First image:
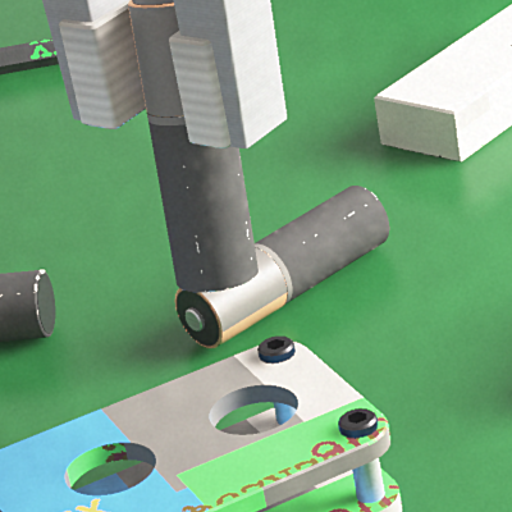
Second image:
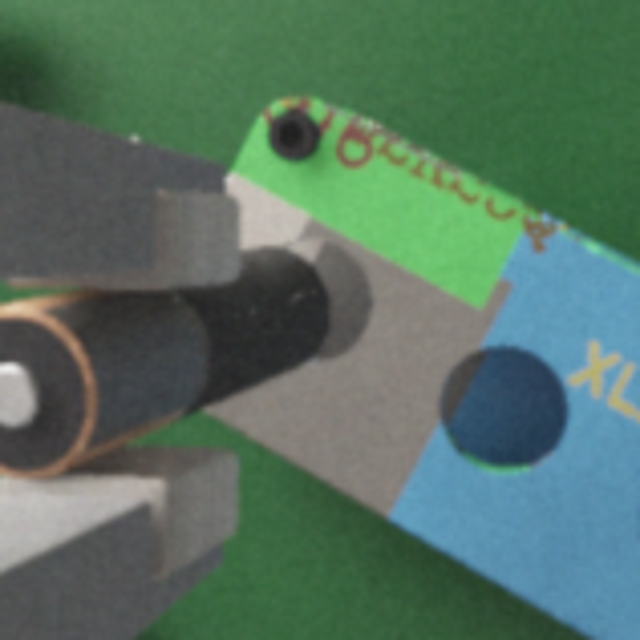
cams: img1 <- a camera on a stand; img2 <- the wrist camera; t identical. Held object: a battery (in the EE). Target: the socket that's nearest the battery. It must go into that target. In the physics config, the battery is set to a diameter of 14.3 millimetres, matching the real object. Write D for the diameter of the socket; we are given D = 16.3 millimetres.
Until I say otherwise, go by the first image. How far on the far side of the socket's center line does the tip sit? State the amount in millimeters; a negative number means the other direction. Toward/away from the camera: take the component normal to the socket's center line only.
-2.5

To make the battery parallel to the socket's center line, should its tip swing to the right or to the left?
Right

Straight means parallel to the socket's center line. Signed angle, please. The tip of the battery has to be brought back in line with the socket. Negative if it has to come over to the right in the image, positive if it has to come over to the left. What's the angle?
-2°

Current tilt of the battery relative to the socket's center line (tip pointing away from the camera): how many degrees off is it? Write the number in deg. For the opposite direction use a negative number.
-10

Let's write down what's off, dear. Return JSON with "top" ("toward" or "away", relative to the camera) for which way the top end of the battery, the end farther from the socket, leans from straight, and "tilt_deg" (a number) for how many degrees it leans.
{"top": "away", "tilt_deg": 10}
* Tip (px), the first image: (217, 279)
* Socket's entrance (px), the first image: (253, 409)
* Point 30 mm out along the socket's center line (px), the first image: (224, 264)
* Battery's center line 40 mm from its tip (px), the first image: (180, 53)
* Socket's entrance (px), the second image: (310, 301)
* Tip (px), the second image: (272, 309)
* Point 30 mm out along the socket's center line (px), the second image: (243, 313)
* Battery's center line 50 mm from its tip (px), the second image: (17, 394)
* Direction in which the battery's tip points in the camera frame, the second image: [0.37, -0.08, 0.93]
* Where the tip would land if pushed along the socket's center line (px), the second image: (332, 297)
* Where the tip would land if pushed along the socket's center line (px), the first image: (246, 418)
